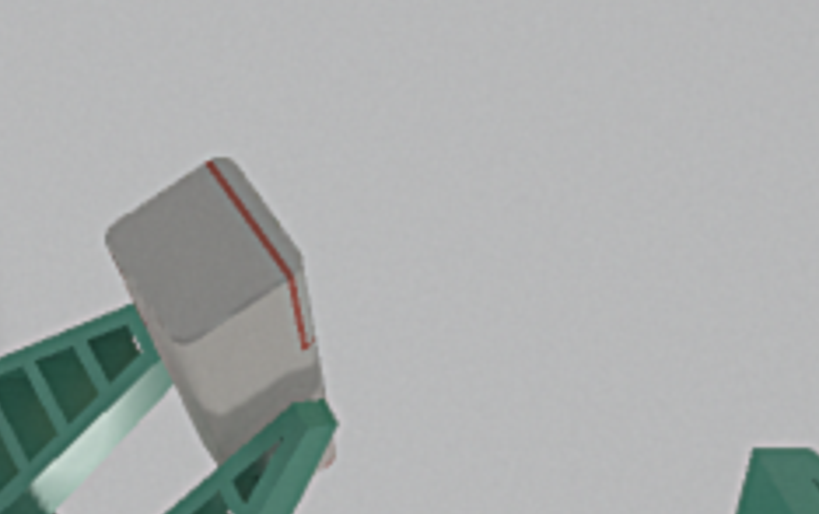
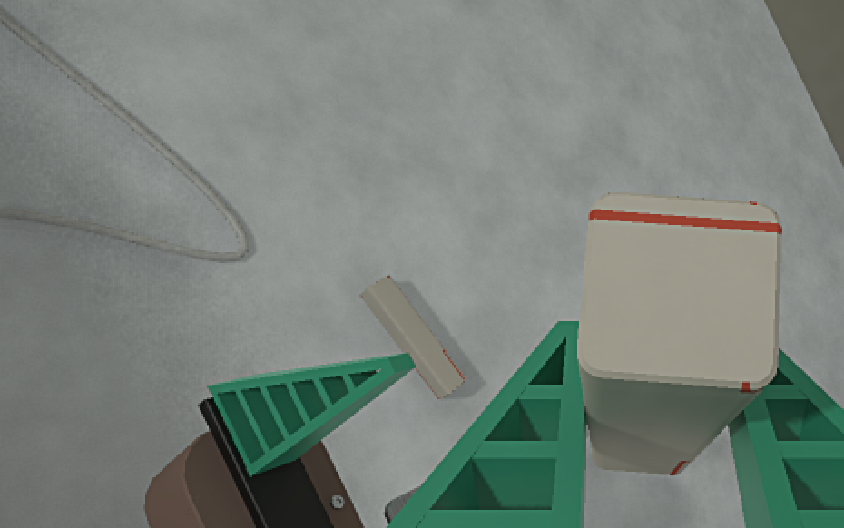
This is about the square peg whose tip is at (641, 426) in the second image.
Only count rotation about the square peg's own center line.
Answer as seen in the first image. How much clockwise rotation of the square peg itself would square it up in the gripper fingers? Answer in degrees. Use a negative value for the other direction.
5
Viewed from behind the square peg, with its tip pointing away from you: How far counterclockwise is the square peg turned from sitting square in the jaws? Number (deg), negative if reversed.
-5
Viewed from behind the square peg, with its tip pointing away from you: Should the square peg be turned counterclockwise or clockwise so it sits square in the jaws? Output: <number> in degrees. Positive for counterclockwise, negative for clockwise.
5
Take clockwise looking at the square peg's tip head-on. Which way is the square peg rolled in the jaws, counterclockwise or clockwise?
counterclockwise
